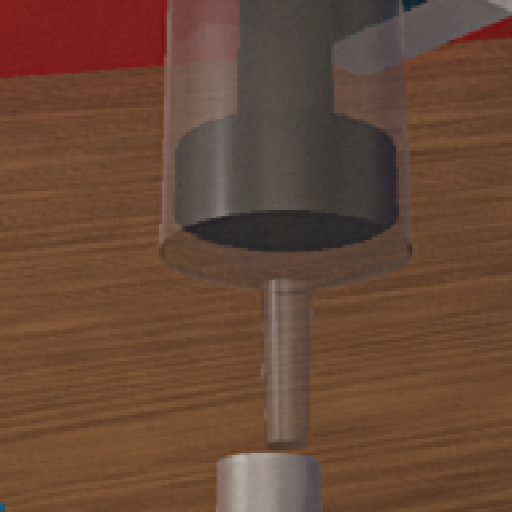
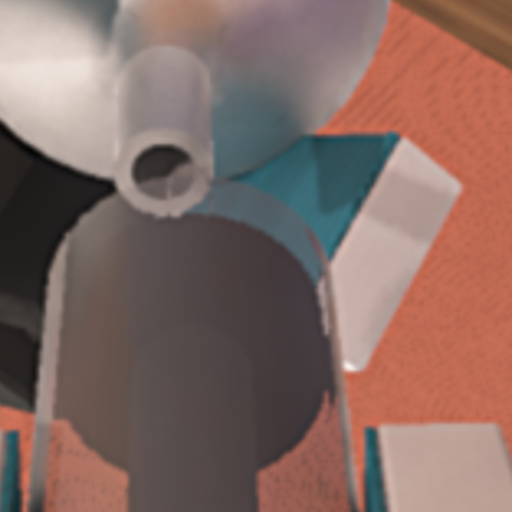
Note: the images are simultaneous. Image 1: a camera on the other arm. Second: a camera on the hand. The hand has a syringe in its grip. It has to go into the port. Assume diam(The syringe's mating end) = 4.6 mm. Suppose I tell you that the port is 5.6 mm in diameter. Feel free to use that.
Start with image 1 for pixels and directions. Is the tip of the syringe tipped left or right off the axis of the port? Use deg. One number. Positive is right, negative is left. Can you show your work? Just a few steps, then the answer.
Tip at (287, 445)
30 mm back along its center line: (285, 113)
If it were straight, that would be at (285, 113)
The difference has a component of 0.0 px right
At about 10.84 px/mm, that's 0.0 / 10.84 = 0.0 mm
Its rear end leans asin(0.0 / 30) = 0° that way
=> 0

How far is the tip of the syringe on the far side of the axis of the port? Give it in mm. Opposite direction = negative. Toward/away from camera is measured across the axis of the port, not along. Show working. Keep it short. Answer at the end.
Image 1: tip at (287, 445), port at (268, 464)
Image 2: tip at (190, 182), port at (163, 172)
Let g be the gap along the axis, d the offset away from image 1's camera, and s the offset to the right in image 1
s ≈ 1.5 mm
In image 1 it looks 1.5 mm out along the axis: 0.98 g - 0.21 d = 1.5
In image 2 it looks 2.3 mm across the axis (right is positive): 0.67 d + 0.75 s = 2.3
Solving: g = 1.9 mm, d = 1.8 mm
=> 1.8
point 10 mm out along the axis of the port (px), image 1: (268, 343)
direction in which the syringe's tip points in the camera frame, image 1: [0.00, 0.87, -0.49]
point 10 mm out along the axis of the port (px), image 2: (162, 238)
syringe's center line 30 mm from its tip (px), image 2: (192, 410)
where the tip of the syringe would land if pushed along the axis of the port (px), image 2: (190, 169)
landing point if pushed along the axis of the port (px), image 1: (287, 468)

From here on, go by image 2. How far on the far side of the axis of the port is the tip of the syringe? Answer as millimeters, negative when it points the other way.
-0.2

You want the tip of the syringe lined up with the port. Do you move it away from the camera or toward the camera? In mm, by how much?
away, 0.2 mm
